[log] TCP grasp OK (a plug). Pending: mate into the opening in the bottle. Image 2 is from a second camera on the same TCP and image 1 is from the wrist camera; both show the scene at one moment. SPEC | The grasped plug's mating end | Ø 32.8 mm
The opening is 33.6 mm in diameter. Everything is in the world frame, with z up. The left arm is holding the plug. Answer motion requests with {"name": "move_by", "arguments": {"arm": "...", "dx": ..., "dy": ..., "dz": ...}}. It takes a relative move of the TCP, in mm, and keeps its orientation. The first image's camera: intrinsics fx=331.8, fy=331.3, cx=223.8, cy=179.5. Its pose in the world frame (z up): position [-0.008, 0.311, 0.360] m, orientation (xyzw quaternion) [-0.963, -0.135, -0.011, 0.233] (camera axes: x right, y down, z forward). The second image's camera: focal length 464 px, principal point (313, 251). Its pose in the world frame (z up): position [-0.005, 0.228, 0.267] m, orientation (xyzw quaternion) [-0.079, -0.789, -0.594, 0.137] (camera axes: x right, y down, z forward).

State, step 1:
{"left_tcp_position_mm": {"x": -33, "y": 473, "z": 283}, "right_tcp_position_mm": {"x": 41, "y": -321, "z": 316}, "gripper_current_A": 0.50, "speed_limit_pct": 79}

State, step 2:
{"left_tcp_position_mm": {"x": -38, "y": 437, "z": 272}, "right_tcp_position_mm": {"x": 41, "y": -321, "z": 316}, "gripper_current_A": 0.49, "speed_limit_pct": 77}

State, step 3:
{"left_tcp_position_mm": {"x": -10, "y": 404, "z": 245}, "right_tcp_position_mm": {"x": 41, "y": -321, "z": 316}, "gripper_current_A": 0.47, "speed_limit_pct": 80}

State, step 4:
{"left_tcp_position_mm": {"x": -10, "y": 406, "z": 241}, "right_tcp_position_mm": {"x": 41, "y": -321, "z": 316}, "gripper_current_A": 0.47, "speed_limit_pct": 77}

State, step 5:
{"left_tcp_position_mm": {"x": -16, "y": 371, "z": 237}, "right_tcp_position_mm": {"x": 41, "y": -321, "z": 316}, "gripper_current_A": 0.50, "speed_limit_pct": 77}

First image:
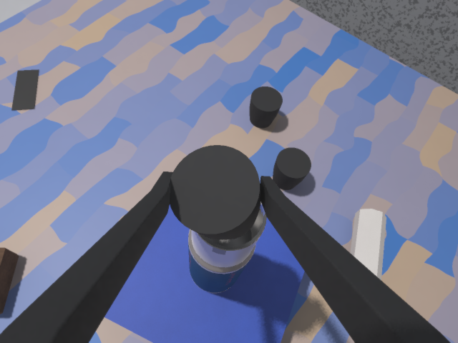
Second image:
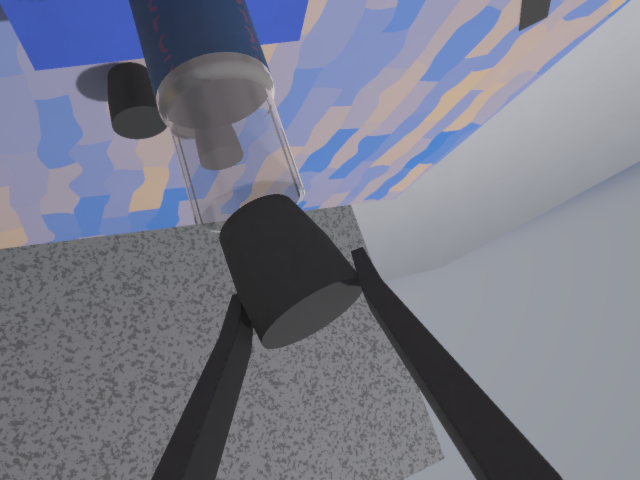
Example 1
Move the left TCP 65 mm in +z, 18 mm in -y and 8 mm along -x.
{"name": "move_by", "arguments": {"arm": "left", "dx": -8, "dy": -18, "dz": 65}}
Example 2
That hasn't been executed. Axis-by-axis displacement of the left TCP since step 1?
{"x": 17, "y": -102, "z": -46}
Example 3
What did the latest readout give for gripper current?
0.50 A
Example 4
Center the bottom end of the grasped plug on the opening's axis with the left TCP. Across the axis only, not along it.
{"name": "move_by", "arguments": {"arm": "left", "dx": 0, "dy": 2, "dz": 0}}
